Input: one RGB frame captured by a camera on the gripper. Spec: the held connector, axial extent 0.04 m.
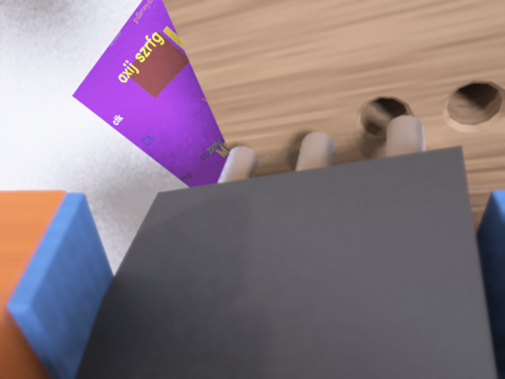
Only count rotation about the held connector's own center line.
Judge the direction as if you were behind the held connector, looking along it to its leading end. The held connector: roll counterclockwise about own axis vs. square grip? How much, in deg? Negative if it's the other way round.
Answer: 19
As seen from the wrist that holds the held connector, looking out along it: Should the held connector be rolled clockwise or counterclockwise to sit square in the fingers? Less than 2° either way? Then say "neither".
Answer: clockwise
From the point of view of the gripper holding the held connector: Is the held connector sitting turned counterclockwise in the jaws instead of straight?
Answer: yes
